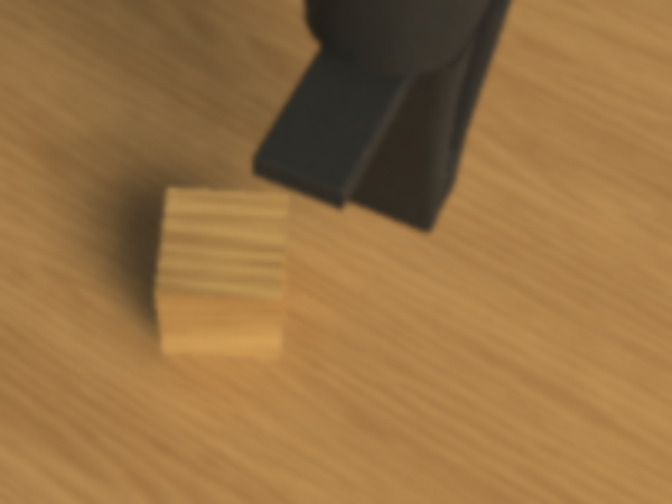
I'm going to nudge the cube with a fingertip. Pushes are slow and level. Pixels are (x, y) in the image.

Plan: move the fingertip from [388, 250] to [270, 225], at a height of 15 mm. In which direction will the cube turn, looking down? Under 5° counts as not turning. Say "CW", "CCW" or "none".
CCW
